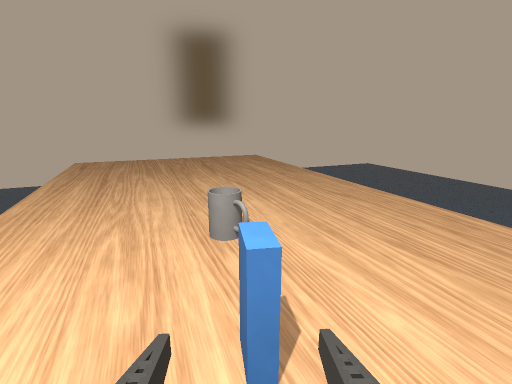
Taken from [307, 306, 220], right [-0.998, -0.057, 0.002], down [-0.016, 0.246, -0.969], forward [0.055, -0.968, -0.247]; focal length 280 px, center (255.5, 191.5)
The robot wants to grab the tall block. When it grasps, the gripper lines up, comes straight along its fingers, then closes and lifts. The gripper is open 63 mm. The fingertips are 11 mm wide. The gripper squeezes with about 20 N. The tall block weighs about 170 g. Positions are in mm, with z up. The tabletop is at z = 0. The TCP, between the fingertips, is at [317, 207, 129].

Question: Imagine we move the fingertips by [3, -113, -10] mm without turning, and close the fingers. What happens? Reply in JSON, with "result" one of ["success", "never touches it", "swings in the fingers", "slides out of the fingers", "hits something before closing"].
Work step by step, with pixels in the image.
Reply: Open fingertips: [216, 247] and [293, 246]
Their height above the table: 119 mm
Way in: clear.
The fingers overlap it by 25 mm from their tips.
Width at the pads: 29 mm
Once gripped, the pads press on it head-on.
Weight: about 170 g
Center of mass: [257, 301]
The pads can hold that.
Answer: {"result": "success"}

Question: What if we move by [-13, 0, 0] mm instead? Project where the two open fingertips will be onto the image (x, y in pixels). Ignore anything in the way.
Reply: [200, 345] and [349, 340]
